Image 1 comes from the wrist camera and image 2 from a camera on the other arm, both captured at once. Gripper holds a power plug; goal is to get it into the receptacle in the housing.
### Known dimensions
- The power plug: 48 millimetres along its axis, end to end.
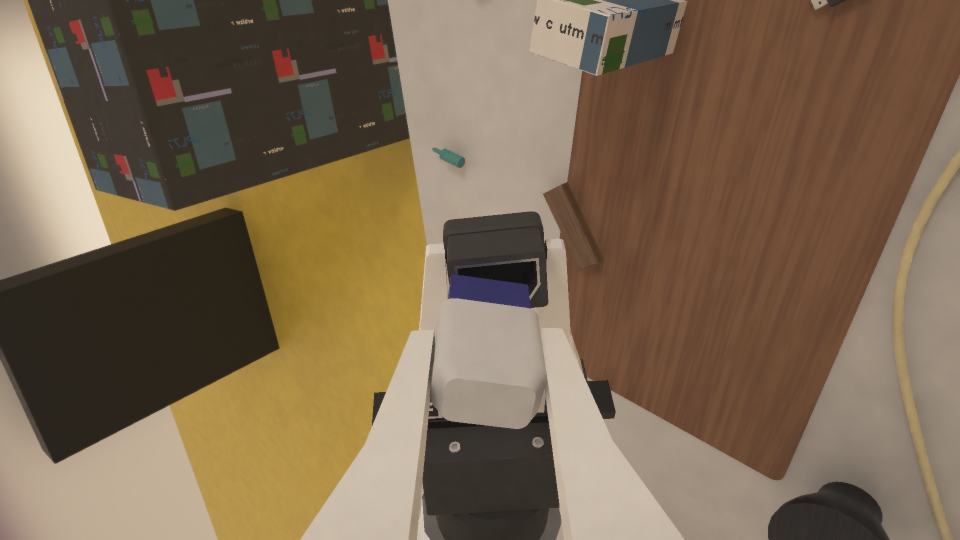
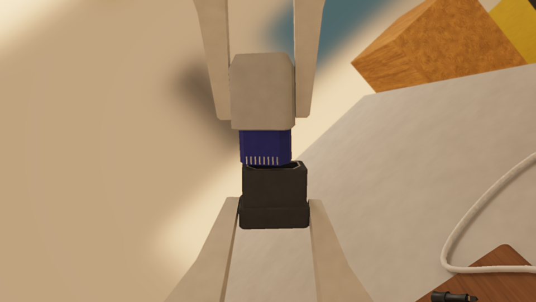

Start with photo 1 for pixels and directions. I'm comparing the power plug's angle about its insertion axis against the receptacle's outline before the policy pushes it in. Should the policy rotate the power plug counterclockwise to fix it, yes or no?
Yes.
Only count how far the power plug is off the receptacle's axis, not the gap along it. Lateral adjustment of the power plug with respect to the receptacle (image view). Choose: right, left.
Right
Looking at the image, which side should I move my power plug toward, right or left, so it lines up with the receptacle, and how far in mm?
Right, 4 mm
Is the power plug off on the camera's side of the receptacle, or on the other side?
the other side
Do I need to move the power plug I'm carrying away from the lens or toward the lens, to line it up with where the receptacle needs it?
I need to move it toward the lens.
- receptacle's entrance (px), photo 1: x=498, y=284
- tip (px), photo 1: x=486, y=297
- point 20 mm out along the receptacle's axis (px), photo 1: x=502, y=320
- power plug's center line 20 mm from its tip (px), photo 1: x=486, y=335
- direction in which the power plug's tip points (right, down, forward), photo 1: [-0.01, -0.48, 0.88]
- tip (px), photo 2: x=265, y=162
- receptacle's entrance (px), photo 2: x=273, y=165
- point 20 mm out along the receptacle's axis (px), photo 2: x=273, y=122
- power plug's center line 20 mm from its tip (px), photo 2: x=263, y=118
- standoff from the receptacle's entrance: 2 mm
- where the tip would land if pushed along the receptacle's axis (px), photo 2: x=265, y=166
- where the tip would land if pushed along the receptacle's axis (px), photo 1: x=486, y=293
